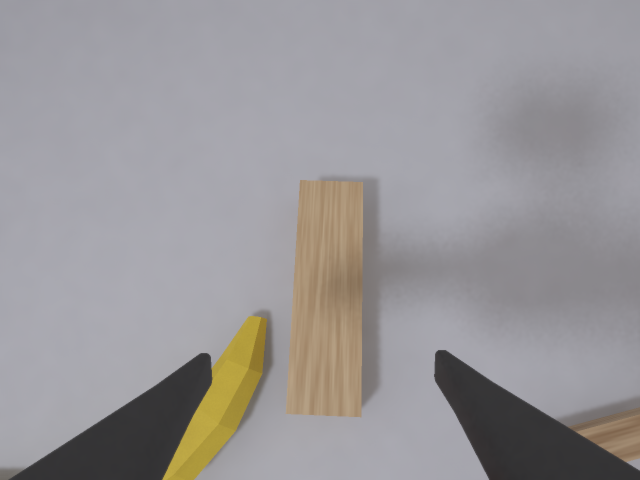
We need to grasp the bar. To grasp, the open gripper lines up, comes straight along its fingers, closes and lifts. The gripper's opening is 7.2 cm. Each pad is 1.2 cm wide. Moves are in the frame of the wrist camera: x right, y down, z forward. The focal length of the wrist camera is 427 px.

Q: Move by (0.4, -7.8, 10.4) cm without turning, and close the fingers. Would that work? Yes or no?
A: No
